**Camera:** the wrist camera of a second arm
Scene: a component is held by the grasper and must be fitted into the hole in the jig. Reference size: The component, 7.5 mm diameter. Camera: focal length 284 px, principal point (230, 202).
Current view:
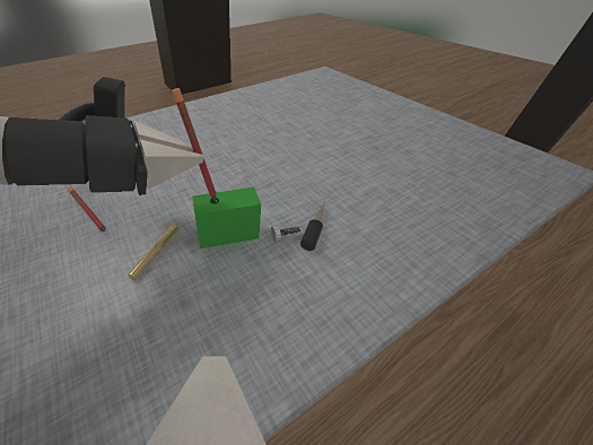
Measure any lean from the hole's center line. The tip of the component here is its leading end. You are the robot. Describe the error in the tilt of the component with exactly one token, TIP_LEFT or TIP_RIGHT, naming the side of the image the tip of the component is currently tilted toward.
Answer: TIP_RIGHT

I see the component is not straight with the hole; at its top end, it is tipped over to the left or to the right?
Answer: It is tipped to the left.

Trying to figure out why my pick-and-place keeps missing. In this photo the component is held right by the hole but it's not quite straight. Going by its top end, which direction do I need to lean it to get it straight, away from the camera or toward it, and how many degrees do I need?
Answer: Toward the camera, 18°

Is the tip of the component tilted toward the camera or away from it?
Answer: toward

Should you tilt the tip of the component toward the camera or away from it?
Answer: away

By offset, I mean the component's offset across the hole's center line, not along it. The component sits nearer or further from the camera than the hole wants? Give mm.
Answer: Nearer, 3.0 mm.

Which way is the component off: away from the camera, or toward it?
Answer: toward
